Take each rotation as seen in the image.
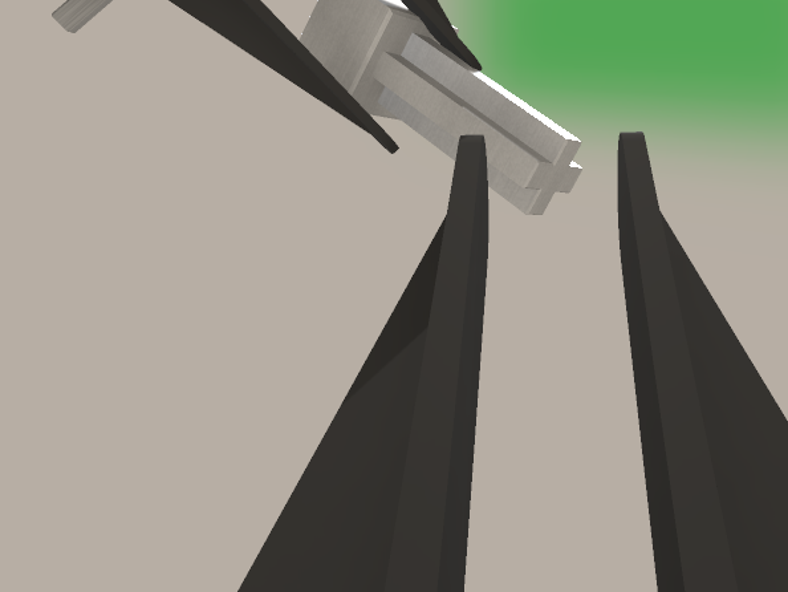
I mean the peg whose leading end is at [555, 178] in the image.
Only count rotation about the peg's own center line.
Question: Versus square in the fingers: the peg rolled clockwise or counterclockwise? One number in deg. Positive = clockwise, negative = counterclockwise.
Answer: -26
